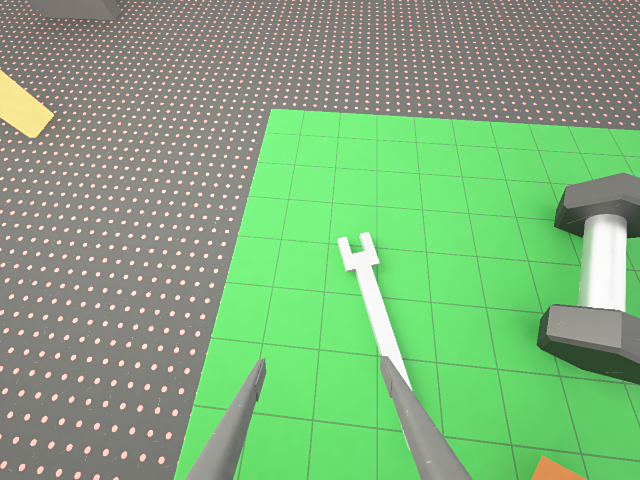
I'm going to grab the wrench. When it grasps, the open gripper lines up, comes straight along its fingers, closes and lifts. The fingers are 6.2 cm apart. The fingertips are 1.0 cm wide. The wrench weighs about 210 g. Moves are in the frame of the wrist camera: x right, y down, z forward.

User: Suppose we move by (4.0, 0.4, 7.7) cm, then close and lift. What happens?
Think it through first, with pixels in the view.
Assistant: Open fingertips: (332, 320) and (402, 318)
Their height above the table: 0.8 cm
Way in: clear.
The fingers overlap it by 0.4 cm from their tips.
Width at the pads: 1.5 cm
Once gripped, the pads press on it about 10° from head-on.
Weight: about 210 g
Center of mass: (377, 316)
The pads can hold that.
Answer: It's held firmly, and lifts cleanly.

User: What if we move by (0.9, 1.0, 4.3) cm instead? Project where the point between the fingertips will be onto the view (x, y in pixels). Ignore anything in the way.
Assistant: (335, 344)

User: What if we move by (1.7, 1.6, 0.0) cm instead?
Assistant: (353, 392)
